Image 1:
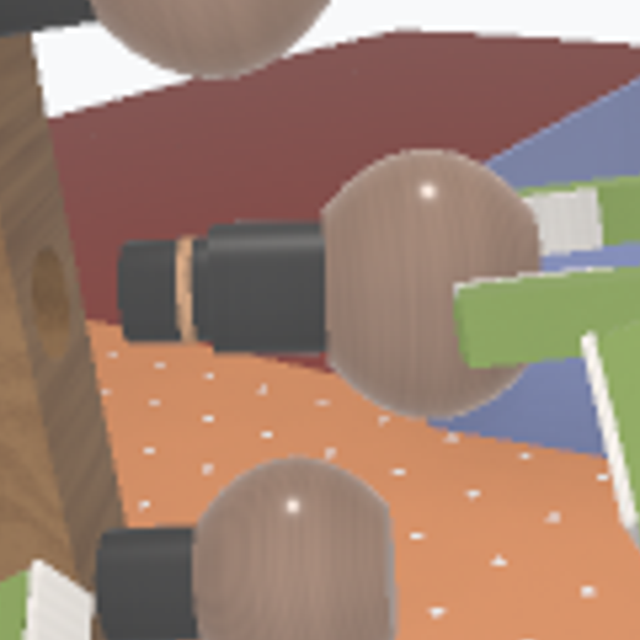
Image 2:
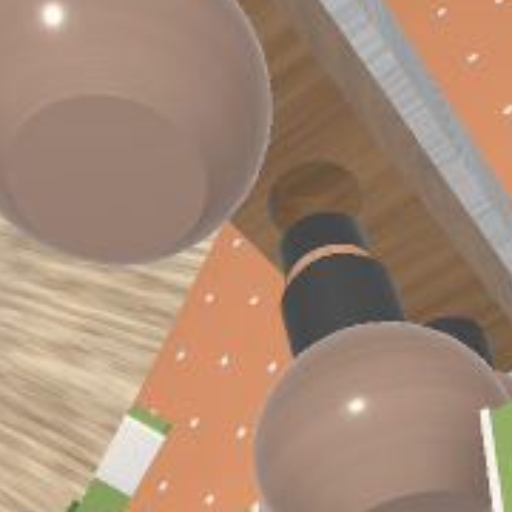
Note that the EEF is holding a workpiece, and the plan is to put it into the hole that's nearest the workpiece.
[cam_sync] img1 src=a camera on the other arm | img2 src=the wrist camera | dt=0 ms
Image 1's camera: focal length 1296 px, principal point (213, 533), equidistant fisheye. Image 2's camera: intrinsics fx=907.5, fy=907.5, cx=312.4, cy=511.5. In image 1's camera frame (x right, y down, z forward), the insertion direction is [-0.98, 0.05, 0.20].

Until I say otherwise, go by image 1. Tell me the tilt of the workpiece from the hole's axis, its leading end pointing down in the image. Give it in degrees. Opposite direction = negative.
-3

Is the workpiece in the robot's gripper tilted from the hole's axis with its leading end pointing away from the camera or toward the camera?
toward

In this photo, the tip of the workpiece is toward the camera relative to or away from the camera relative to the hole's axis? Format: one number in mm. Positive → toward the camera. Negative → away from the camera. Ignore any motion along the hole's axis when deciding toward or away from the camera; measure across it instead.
0.1

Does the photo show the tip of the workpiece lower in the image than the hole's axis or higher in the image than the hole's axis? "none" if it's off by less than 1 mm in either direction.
none

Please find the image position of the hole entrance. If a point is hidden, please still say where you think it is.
(51, 302)

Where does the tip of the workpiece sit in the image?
(125, 292)

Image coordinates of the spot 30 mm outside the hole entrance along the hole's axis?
(260, 282)

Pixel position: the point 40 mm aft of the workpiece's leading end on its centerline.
(414, 284)

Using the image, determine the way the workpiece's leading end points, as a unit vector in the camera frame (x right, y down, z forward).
[-1.00, 0.02, 0.10]

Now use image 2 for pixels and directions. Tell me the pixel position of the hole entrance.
(315, 202)

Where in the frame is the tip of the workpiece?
(320, 245)

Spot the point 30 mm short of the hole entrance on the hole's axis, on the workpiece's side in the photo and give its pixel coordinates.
(335, 330)

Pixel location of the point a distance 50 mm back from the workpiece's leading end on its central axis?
(397, 496)

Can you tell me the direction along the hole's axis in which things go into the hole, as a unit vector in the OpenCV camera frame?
[-0.10, -0.84, 0.54]

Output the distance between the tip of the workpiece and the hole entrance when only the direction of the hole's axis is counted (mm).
11.0 mm

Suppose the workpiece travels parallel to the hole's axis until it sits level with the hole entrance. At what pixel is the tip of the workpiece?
(314, 201)

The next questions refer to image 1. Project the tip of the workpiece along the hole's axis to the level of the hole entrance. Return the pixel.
(51, 300)
